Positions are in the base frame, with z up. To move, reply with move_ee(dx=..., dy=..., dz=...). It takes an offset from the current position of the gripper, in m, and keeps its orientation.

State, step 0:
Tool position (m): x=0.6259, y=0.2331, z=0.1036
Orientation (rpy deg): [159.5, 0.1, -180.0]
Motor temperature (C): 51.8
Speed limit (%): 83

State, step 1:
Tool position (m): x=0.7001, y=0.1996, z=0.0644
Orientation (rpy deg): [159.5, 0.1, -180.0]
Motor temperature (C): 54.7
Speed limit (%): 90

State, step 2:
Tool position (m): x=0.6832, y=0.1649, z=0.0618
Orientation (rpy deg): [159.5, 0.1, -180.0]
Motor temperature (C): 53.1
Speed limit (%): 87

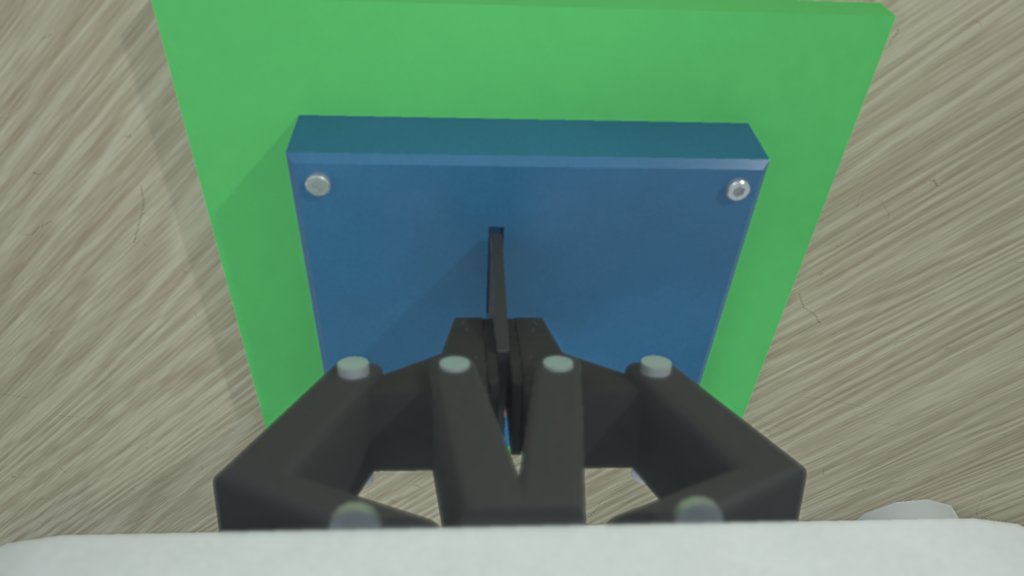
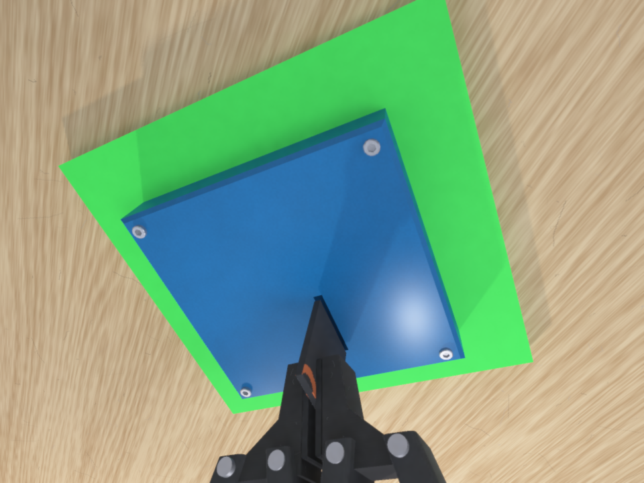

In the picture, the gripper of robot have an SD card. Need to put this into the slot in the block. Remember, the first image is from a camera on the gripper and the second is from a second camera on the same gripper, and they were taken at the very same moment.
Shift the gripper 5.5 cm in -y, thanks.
move_ee(dx=0.0000, dy=-0.0550, dz=0.0000)
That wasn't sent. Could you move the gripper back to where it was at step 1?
move_ee(dx=0.0169, dy=0.0347, dz=0.0026)
